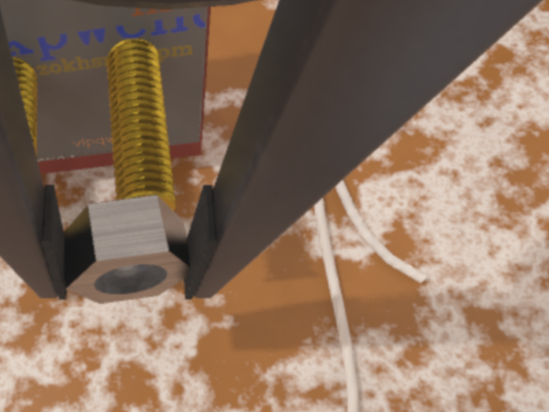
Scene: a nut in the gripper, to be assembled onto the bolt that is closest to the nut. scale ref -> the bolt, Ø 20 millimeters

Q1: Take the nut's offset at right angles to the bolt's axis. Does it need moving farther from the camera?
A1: Yes.

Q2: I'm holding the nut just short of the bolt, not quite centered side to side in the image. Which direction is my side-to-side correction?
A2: Rightward.

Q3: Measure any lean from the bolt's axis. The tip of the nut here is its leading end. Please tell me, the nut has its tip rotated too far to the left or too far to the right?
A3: Too far to the left.
